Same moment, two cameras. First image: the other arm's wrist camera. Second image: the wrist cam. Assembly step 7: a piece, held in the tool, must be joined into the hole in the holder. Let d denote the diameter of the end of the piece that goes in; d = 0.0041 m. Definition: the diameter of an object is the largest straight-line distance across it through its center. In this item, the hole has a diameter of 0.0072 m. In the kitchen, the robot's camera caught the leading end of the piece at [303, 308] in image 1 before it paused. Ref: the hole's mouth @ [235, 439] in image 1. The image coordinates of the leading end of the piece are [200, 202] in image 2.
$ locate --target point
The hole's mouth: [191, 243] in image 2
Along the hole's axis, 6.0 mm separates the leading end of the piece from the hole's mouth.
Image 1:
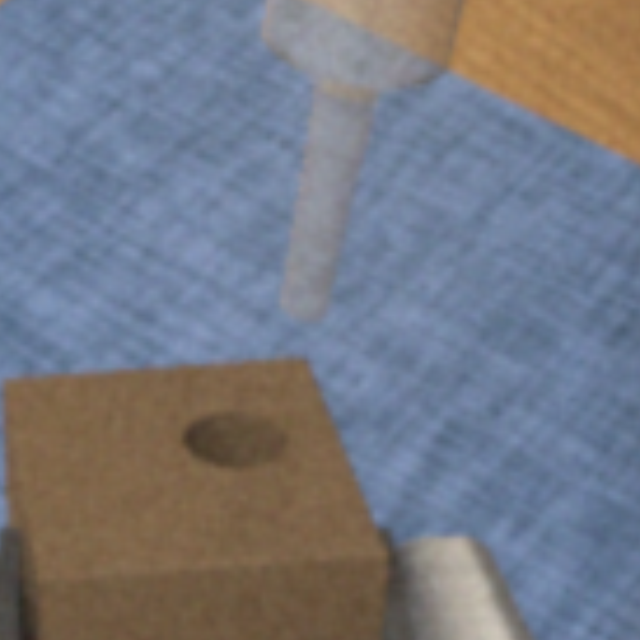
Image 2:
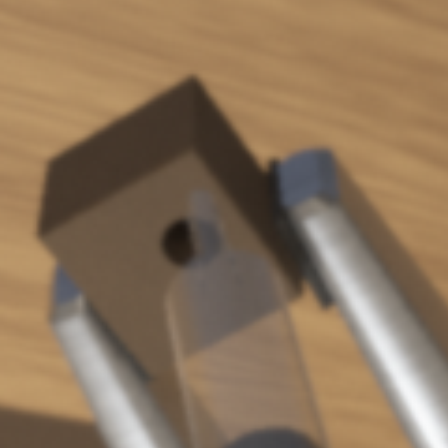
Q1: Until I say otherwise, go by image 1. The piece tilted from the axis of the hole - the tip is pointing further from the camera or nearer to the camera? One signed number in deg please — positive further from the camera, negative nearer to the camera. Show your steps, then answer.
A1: If it were straight, the piece would be seen about 61° from end-on
It's seen about 59° from end-on
Its rear end leans 61 - 59 = 2° nearer to the camera, so its tip points further from the camera
=> 2
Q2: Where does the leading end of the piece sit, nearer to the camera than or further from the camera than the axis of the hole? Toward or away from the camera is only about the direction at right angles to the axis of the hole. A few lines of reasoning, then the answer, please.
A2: Image 1: tip at [303, 308], hole at [235, 439]
Image 2: tip at [200, 202], hole at [191, 243]
Let g be the gap along the axis, d the offset away from image 1's camera, and s the offset to the right in image 1
s ≈ 4.3 mm
In image 1 it looks 9.4 mm out along the axis: 0.84 g + 0.54 d - 0.01 s = 9.4
In image 2 it looks -4.7 mm out along the axis: 0.53 g - 0.79 d - 0.32 s = -4.7
Solving: g = 6.0 mm, d = 8.2 mm
=> further
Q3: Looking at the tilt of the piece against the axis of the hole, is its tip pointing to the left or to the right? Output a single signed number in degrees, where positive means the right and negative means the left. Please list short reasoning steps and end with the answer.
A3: Tip at [303, 308]
20 mm back along its center line: [355, 51]
If it were straight, that would be at [316, 43]
The difference has a component of 39.0 px to the right
At about 15.42 px/mm, that's 39.0 / 15.42 = 2.5 mm
Its rear end leans asin(2.5 / 20) = 7° that way, so its tip points to the left
=> -7
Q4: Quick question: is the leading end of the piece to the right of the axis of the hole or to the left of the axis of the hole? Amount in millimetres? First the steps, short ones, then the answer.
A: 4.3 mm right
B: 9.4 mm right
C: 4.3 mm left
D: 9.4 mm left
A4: Tip at [303, 308], hole at [235, 439]
Gap along the axis ≈ 6.0 mm
Pushed straight in, it lands at [300, 380]
Its miss has a component of 62.1 px to the right
Scale that way ≈ 14.33 px/mm
Offset = 62.1 / 14.33 = 4.3 mm
=> A
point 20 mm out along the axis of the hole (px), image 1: [243, 178]
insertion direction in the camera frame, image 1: [0.03, 0.85, 0.52]
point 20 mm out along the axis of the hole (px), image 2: [189, 339]
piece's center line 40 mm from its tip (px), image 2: [252, 410]
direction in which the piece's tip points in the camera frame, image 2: [-0.11, -0.57, 0.82]
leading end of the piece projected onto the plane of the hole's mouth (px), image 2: [200, 176]
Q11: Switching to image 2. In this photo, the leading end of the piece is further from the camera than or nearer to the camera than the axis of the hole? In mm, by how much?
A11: nearer, 9.2 mm
